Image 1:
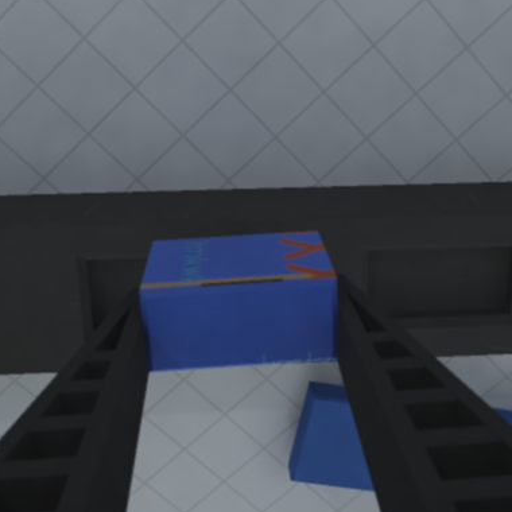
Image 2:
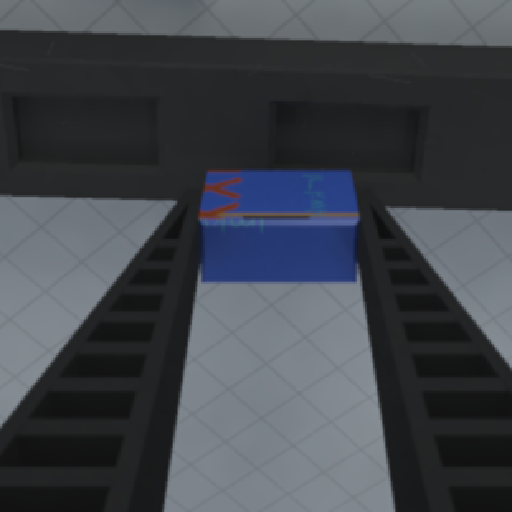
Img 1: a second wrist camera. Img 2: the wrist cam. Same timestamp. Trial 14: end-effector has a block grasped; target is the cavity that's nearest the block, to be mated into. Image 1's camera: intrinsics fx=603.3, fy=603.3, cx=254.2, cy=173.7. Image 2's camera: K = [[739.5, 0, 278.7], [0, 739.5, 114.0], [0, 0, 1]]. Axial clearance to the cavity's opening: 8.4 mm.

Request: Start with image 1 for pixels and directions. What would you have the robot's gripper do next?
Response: Shift the block 12.8 mm left and 10.4 mm to the far side. Then slide it straight in.
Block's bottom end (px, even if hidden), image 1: (237, 269)
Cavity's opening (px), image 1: (166, 296)
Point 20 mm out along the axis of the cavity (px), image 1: (155, 353)
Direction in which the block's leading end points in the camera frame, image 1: [-0.05, -0.28, 0.96]
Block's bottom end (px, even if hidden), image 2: (279, 198)
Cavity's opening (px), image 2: (346, 143)
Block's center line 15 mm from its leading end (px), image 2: (279, 238)
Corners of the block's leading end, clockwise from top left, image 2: (212, 172), (345, 172), (343, 223), (214, 223)
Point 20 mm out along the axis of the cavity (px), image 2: (355, 190)
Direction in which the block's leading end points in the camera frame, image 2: [0.00, -0.38, 0.92]
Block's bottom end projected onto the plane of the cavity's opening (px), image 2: (279, 179)
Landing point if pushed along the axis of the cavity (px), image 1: (236, 251)

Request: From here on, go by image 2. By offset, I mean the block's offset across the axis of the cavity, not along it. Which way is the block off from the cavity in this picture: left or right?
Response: left

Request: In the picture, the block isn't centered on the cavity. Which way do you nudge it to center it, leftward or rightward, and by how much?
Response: Rightward, 14.9 mm
